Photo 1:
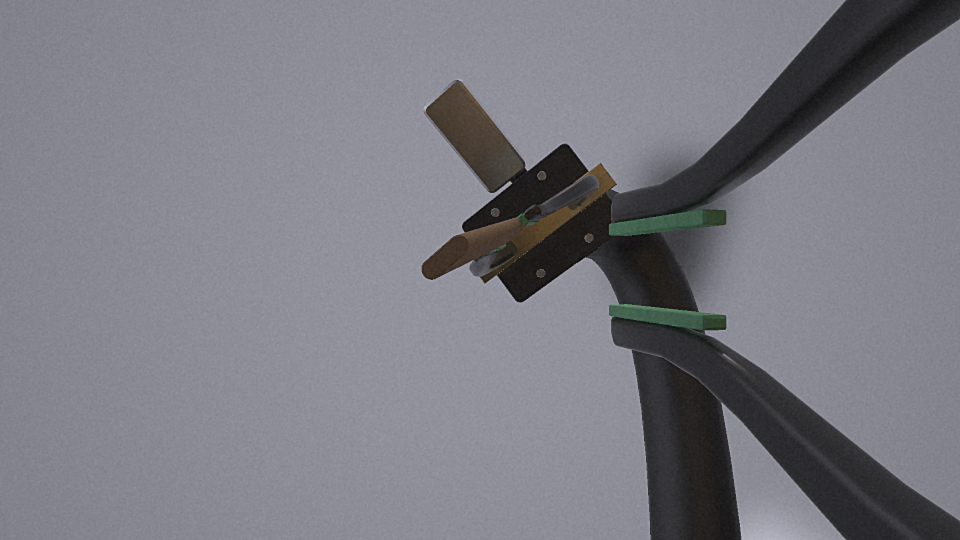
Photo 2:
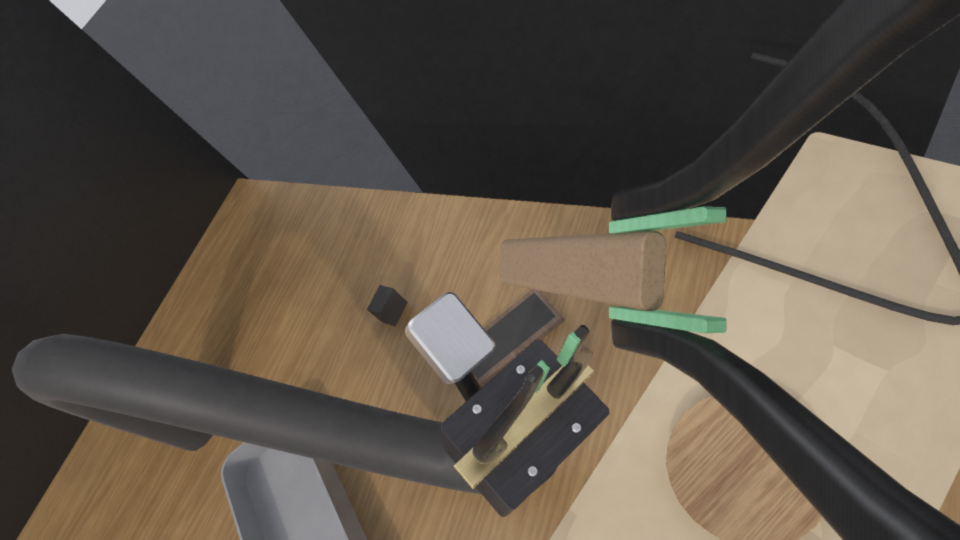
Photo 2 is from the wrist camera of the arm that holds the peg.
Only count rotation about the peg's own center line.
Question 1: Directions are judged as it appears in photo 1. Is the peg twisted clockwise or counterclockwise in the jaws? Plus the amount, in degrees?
2 deg counterclockwise

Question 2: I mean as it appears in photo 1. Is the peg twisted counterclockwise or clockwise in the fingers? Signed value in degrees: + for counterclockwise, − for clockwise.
+2

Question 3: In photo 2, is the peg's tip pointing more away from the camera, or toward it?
away
